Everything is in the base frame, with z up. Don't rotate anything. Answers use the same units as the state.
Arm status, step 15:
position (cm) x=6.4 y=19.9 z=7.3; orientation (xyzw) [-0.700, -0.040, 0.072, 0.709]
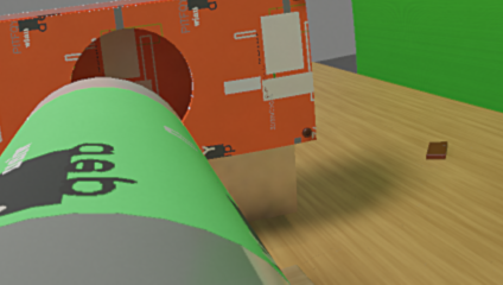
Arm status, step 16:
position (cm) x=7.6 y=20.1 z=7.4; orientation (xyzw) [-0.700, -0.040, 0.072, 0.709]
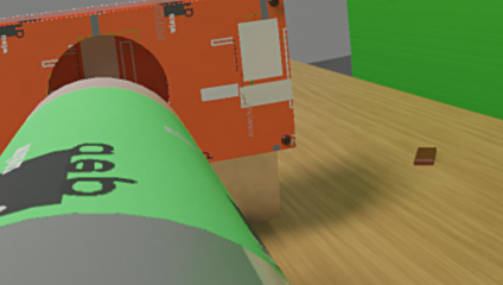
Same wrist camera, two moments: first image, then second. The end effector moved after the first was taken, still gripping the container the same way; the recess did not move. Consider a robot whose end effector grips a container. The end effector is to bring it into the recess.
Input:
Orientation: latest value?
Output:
[-0.700, -0.040, 0.072, 0.709]
